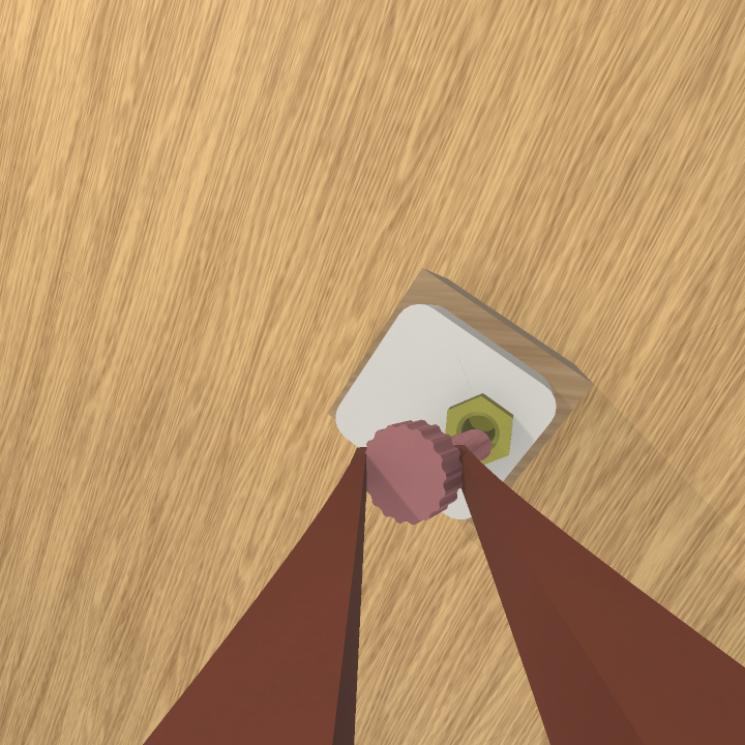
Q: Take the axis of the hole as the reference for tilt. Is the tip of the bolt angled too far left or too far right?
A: Too far right
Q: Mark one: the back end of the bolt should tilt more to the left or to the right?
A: right
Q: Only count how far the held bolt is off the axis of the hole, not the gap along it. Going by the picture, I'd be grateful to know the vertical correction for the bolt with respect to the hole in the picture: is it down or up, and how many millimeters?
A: Up, 3.9 mm
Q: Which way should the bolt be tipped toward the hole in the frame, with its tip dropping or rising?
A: rising
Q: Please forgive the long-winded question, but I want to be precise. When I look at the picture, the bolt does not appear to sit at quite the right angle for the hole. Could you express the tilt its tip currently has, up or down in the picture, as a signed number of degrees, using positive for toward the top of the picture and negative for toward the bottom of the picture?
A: -3°
